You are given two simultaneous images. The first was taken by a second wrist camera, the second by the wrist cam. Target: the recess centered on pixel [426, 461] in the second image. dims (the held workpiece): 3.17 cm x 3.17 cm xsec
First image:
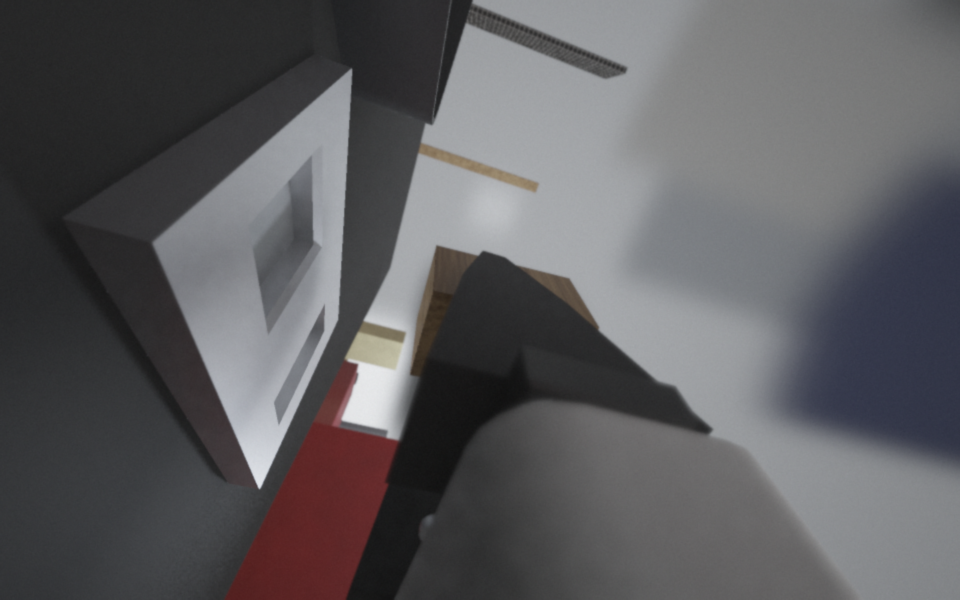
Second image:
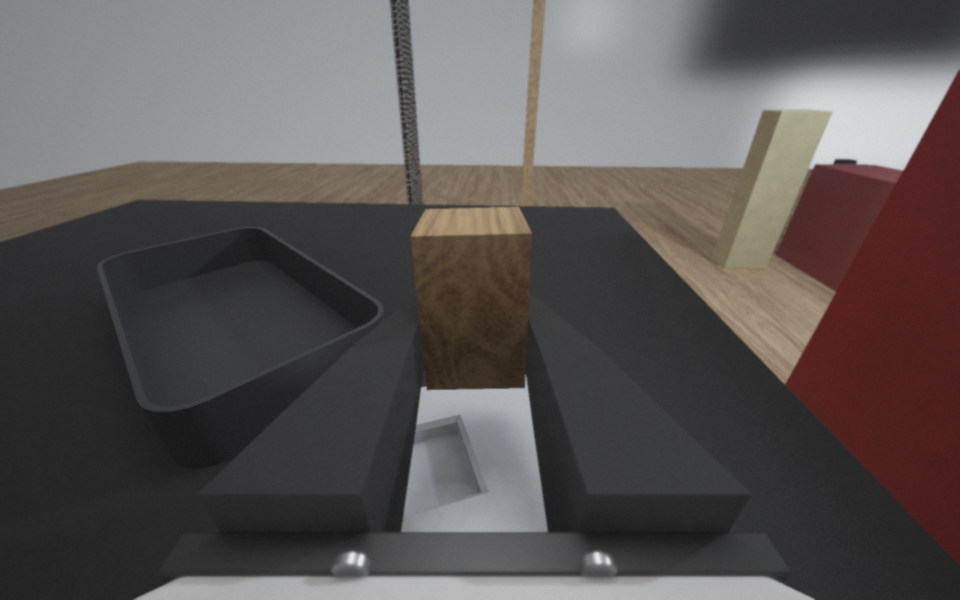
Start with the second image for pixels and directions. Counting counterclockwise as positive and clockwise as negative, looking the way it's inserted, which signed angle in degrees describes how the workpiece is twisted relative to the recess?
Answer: -17°
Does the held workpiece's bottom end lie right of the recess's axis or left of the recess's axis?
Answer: right
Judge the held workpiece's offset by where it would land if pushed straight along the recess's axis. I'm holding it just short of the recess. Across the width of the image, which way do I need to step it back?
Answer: To the left.
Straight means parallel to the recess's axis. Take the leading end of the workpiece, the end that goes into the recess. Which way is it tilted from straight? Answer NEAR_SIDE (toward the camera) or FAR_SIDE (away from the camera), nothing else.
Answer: NEAR_SIDE
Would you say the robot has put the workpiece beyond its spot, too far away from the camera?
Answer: Yes
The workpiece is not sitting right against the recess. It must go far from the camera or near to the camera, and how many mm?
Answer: Near to the camera, by 12.4 mm.
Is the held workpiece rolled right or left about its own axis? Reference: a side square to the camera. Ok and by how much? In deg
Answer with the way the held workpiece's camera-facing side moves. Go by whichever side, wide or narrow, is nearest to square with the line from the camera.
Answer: 1 degree left
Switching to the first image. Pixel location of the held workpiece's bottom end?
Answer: (423, 306)
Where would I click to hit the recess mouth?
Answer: (295, 239)
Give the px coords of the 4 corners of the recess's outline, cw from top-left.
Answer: (319, 153), (319, 246), (271, 325), (255, 227)
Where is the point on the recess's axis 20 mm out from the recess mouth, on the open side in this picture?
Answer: (372, 261)
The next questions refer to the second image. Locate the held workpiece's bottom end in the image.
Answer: (475, 360)
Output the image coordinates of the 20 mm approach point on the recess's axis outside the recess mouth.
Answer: (423, 424)
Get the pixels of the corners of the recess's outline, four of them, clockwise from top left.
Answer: (378, 437), (457, 418), (481, 488), (386, 517)
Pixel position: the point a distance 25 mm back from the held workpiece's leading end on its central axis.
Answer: (473, 298)
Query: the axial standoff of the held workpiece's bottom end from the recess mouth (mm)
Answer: 37.0
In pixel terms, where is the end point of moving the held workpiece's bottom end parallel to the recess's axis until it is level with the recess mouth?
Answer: (475, 430)
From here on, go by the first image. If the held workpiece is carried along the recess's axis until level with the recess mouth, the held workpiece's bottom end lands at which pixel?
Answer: (309, 275)
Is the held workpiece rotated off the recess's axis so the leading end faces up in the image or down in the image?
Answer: down
